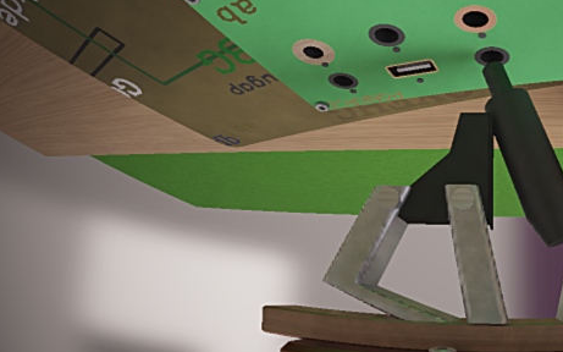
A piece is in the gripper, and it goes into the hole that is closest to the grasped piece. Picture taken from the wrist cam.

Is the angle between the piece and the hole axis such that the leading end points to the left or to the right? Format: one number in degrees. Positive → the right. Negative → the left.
-19
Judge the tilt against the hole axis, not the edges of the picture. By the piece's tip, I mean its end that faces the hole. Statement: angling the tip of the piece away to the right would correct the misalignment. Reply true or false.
true
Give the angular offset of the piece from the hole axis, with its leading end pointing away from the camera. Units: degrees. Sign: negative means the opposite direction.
4
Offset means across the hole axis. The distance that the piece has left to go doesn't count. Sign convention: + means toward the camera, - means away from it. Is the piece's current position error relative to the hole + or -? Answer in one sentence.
The error is +.
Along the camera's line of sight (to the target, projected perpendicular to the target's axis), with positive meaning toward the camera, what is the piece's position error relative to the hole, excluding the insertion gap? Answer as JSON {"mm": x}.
{"mm": 1.4}
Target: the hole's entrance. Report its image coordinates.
(492, 57)
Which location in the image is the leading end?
(491, 66)
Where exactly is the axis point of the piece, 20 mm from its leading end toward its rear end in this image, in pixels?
(520, 134)
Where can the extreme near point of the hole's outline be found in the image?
(492, 50)
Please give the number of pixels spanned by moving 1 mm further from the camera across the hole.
2.2
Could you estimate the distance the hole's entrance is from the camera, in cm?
10.5 cm
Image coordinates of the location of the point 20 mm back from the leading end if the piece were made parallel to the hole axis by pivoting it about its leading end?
(490, 141)
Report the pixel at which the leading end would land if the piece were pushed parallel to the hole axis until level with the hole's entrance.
(491, 54)
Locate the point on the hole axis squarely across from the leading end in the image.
(491, 69)
